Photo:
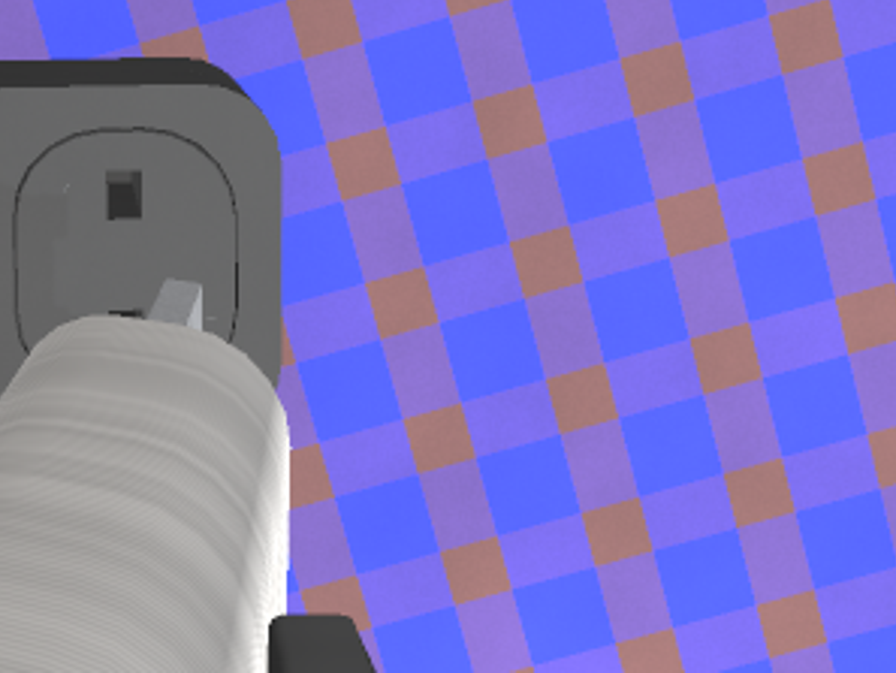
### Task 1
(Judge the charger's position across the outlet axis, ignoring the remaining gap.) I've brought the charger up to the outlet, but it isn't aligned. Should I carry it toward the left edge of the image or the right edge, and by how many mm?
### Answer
The left edge, 3.5 mm
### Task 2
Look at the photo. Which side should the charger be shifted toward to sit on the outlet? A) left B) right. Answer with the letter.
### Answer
A
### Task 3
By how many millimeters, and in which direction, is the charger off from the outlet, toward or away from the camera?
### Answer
0.9 mm toward the camera
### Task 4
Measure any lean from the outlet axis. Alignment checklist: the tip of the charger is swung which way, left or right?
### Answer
right
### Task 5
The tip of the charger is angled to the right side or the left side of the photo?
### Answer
It is angled to the right side.
